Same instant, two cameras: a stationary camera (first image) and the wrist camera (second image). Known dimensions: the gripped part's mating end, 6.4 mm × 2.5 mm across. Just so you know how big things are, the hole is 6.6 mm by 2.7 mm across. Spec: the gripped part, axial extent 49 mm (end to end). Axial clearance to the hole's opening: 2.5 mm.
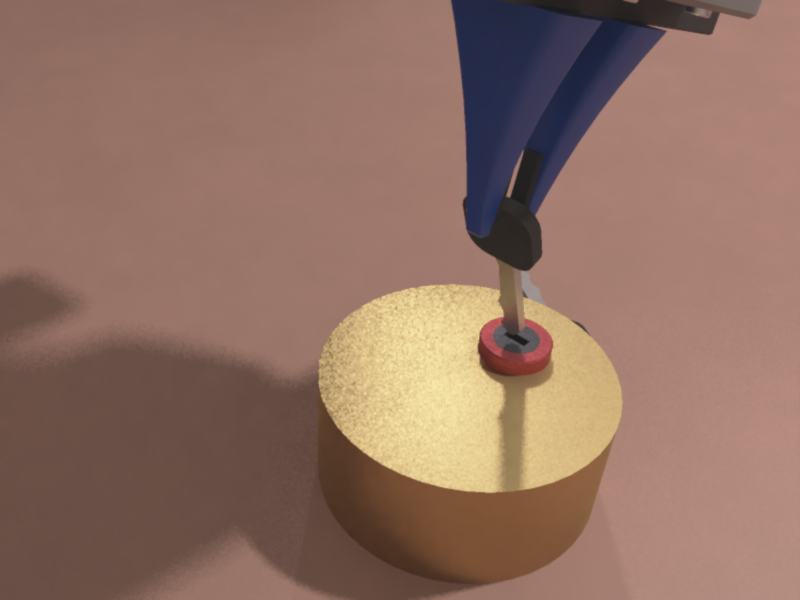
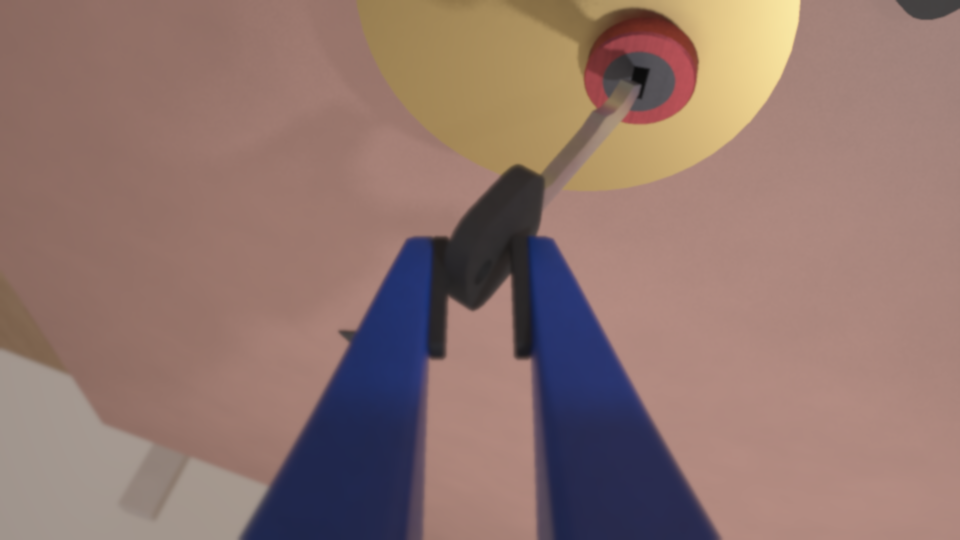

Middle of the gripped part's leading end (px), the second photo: (633, 86)
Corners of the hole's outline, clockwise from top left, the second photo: (634, 65), (650, 68), (641, 99), (626, 96)

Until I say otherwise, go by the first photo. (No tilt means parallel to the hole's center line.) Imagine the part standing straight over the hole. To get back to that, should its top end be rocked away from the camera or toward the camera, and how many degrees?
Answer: Away from the camera, 19.1 degrees.
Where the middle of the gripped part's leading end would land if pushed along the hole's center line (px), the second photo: (634, 77)
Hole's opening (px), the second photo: (638, 82)

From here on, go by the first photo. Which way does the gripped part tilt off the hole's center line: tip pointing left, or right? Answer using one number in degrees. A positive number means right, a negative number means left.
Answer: 9.0
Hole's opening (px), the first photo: (516, 338)
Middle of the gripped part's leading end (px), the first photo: (513, 330)
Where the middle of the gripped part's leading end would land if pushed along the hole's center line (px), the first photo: (511, 337)
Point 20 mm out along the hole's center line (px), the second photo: (622, 163)
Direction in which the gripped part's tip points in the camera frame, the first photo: [0.17, 0.59, 0.79]
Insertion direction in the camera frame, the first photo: [-0.06, 0.80, 0.60]
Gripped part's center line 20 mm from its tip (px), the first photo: (508, 283)
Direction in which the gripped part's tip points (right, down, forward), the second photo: [0.60, -0.68, 0.44]
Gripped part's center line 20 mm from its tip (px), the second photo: (571, 156)

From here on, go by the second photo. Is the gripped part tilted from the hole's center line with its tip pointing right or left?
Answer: Right
